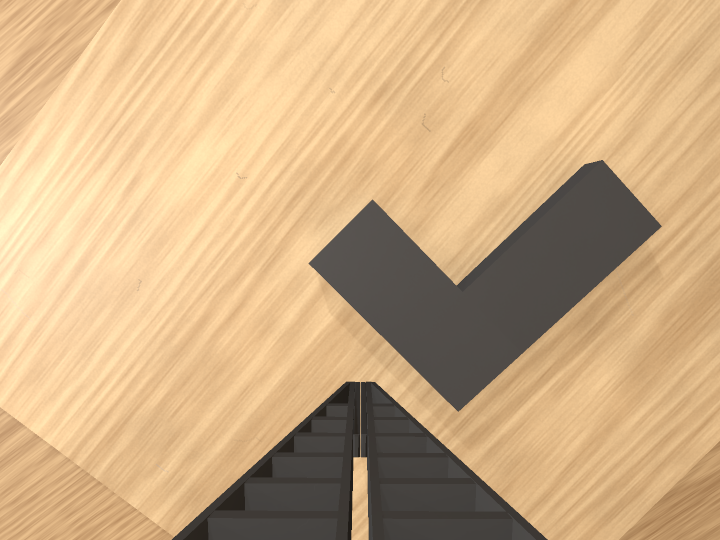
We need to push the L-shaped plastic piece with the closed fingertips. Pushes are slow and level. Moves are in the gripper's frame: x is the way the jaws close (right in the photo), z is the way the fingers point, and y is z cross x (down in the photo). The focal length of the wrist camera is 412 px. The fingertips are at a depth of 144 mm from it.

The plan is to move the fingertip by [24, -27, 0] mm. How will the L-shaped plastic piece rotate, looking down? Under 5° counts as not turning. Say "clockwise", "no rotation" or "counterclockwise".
no rotation

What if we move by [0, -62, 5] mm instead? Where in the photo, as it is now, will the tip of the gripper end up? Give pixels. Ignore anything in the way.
[360, 212]
